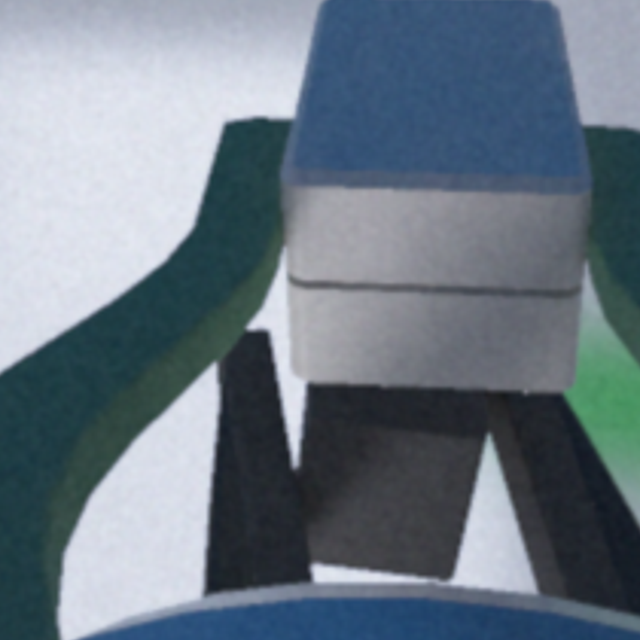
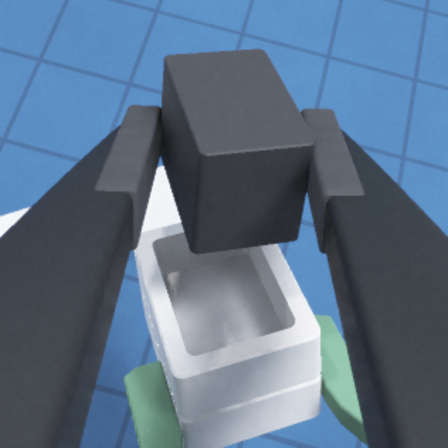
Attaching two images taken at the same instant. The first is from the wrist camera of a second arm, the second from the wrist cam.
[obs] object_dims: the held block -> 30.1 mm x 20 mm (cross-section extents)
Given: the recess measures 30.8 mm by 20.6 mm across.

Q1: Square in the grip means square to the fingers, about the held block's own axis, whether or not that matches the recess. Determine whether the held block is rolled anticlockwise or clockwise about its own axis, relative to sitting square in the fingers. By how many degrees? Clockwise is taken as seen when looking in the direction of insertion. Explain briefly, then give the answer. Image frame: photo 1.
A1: Across its leading end, its midline runs from (317, 325) to (481, 347)
Square in the fingers, that would run from (319, 341) to (476, 331)
So it's rolled about 16° anticlockwise
Answer: Anticlockwise, 16°

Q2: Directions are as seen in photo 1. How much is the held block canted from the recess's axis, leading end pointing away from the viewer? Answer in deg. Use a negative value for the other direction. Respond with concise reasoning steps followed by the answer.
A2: Leading end at (399, 336)
20 mm back along its center line: (376, 460)
If it were straight, that would be at (399, 457)
The difference has a component of 5.5 px toward the viewer
At about 6.23 px/mm, that's 5.5 / 6.23 = 0.9 mm
Its tail end leans asin(0.9 / 20) = 3° that way, so its leading end points away from the viewer
Answer: 3

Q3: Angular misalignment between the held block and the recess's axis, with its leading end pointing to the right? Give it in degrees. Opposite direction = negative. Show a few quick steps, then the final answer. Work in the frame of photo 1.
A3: Leading end at (399, 336)
20 mm back along its center line: (376, 460)
If it were straight, that would be at (399, 457)
The difference has a component of 22.8 px to the left
At about 7.83 px/mm, that's 22.8 / 7.83 = 2.9 mm
Its tail end leans asin(2.9 / 20) = 8° that way, so its leading end points to the right
Answer: 8

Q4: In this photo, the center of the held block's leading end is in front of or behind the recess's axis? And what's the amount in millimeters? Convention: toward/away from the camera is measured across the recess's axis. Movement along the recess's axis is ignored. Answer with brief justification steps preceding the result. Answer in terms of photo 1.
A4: Photo 1: leading end at (399, 336), recess at (433, 262)
Photo 2: leading end at (224, 192), recess at (219, 280)
Let g be the gap along the axis, d the offset away from photo 1's camera, and s the offset to the right in photo 1
s ≈ -3.8 mm
In photo 1 it looks 8.8 mm out along the axis: 0.78 g - 0.62 d - 0.01 s = 8.8
In photo 2 it looks 16.1 mm out along the axis: 0.69 g + 0.71 d - 0.14 s = 16.1
Solving: g = 16.2 mm, d = 6.2 mm
Answer: Behind, 6.2 mm
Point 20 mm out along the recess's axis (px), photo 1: (431, 399)
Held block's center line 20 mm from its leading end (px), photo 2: (234, 106)
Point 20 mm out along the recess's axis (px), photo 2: (212, 202)
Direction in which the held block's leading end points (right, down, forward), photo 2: [-0.10, 0.84, 0.54]
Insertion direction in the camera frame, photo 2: [0.06, 0.84, 0.54]
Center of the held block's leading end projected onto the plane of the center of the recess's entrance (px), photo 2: (229, 253)
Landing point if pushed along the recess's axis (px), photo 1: (399, 227)
